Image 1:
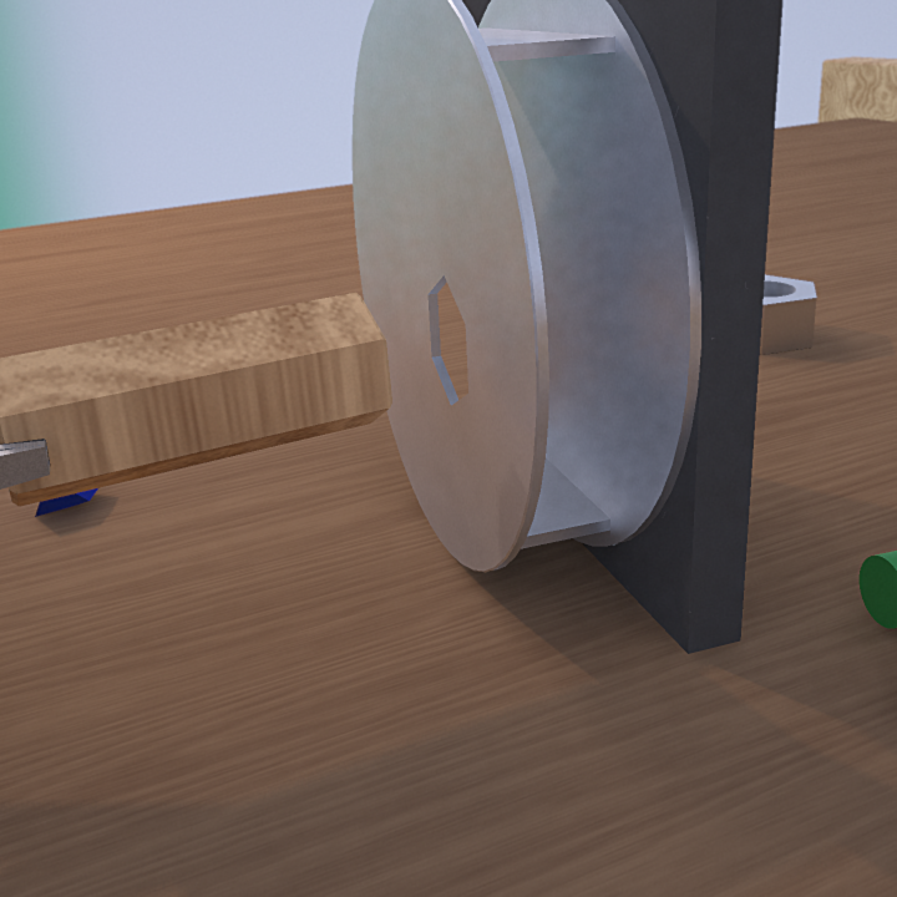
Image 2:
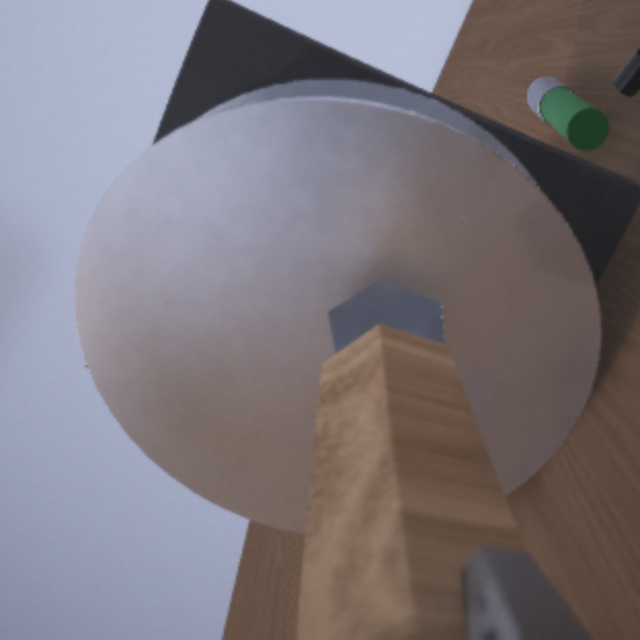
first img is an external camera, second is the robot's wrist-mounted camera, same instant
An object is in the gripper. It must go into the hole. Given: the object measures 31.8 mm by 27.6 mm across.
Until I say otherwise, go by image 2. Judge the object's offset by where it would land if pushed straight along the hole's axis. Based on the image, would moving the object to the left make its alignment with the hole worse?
No
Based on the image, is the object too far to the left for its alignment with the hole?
No
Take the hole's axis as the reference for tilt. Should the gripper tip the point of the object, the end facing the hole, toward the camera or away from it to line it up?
Toward the camera
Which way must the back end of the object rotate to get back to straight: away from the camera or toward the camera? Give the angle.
Away from the camera, 7°
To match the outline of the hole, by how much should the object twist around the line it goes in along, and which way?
Clockwise, 2°.
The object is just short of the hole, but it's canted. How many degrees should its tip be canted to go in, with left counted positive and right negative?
-3°
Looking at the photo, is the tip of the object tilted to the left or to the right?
To the left.
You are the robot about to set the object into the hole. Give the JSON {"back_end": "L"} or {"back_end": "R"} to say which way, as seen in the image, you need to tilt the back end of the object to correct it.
{"back_end": "L"}
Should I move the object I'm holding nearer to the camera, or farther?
I should move it nearer.
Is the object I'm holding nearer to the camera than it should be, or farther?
It's farther than it should be.
